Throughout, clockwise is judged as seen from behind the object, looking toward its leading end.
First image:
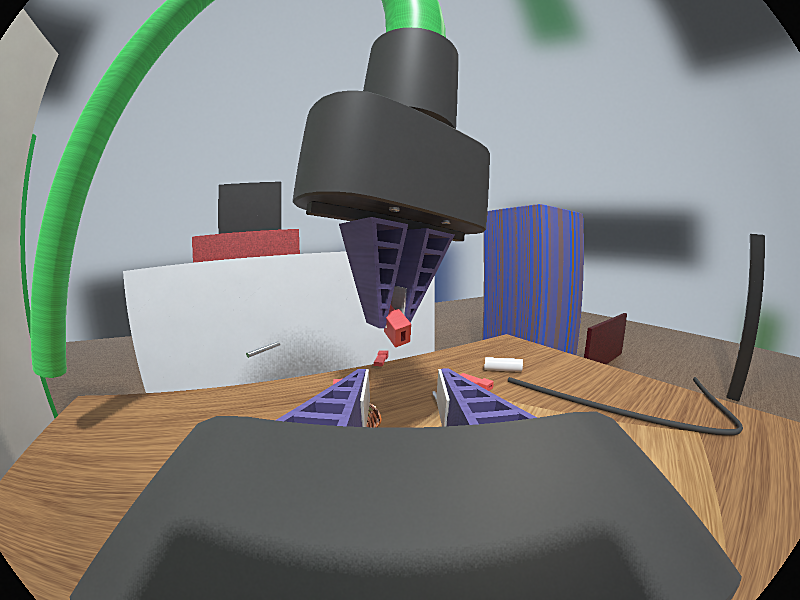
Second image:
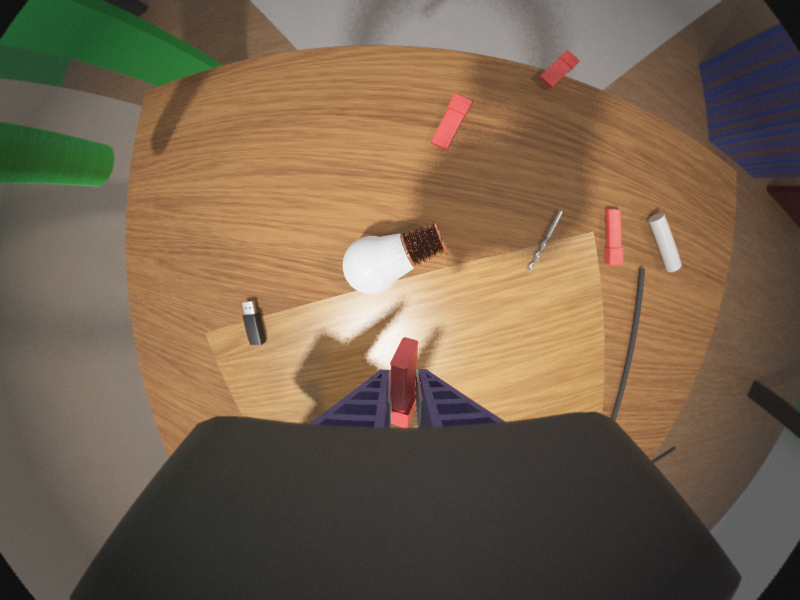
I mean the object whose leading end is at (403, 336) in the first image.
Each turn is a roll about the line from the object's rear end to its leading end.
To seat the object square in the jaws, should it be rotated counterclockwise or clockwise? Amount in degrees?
Counterclockwise, 21°
